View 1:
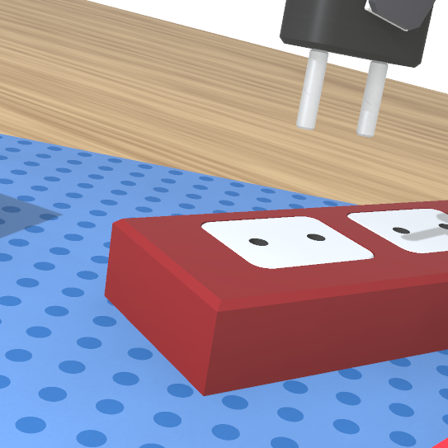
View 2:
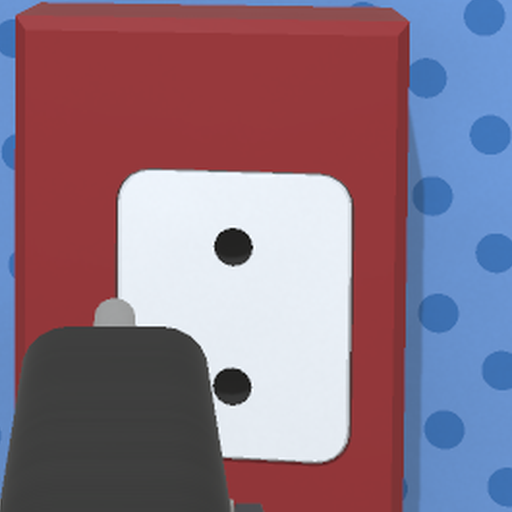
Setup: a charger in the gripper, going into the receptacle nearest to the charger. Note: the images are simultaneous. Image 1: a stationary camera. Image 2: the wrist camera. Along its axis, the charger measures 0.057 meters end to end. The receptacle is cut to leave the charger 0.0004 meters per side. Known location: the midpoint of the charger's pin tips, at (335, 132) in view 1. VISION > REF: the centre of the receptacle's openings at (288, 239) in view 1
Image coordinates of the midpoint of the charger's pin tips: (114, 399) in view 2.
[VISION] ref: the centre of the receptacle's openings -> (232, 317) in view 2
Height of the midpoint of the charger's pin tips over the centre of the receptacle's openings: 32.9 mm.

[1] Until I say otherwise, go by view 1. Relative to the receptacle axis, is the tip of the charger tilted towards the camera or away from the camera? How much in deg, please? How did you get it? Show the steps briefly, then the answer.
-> Tip at (335, 132)
20 mm back along its center line: (352, 48)
If it were straight, that would be at (352, 49)
The difference has a component of 1.5 px away from the camera
At about 0.54 px/mm, that's 1.5 / 0.54 = 2.8 mm
Its tail end leans asin(2.8 / 20) = 8° that way, so its tip points towards the camera
So: Towards, 8 degrees
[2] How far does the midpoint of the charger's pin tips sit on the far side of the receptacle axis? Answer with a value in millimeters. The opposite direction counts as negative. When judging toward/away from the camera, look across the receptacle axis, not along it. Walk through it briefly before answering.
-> View 1: tip at (335, 132), receptacle at (288, 239)
View 2: tip at (114, 399), receptacle at (232, 317)
Let g be the gap along the axis, d the offset away from view 1's camera, and s the offset to the right in view 1
s ≈ 6.5 mm
In view 1 it looks 27.4 mm out along the axis: 0.94 g + 0.34 d = 27.4
In view 2 it looks -12.4 mm across the axis (right is positive): 0.78 d - 0.62 s = -12.4
Solving: g = 33.0 mm, d = -10.7 mm
So: -10.7
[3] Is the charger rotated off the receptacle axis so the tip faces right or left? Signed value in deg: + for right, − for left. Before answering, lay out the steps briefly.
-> Tip at (335, 132)
20 mm back along its center line: (352, 48)
If it were straight, that would be at (352, 49)
The difference has a component of 0.1 px left
At about 4.29 px/mm, that's 0.1 / 4.29 = 0.0 mm
Its tail end leans asin(0.0 / 20) = 0° that way
So: 0
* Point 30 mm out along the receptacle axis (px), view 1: (308, 129)
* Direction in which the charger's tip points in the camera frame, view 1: [-0.18, 0.96, 0.22]
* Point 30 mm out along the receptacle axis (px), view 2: (229, 410)
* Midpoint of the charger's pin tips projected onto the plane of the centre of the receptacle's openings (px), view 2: (141, 299)
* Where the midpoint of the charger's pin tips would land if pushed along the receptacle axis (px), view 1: (310, 258)
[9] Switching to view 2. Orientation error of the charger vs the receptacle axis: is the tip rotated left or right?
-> Left
